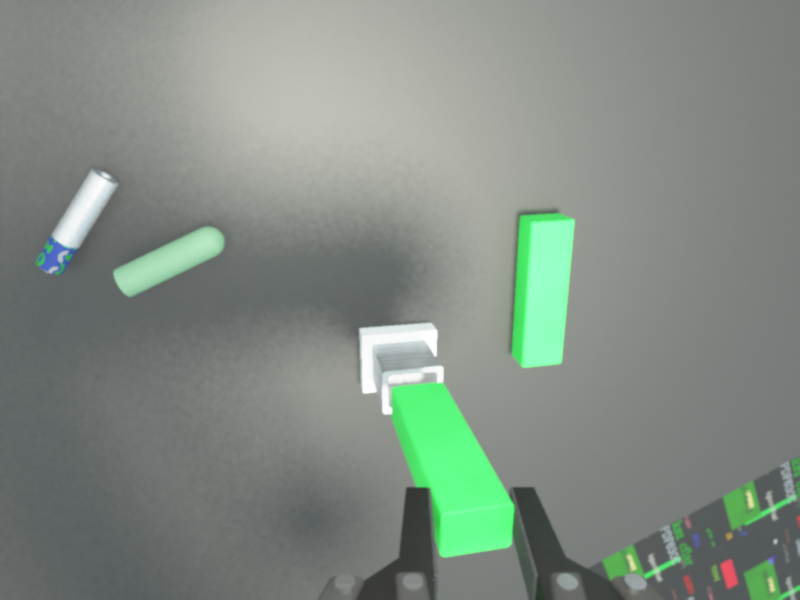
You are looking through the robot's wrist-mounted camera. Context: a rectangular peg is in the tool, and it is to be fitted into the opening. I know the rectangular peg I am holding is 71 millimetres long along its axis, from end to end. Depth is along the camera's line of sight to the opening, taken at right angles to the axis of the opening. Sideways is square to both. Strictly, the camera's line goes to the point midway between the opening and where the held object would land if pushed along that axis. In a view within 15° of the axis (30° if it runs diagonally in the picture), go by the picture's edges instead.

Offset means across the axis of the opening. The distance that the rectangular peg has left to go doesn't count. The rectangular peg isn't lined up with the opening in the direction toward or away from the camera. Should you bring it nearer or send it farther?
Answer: Farther

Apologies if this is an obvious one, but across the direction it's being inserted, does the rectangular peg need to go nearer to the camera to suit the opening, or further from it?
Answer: further
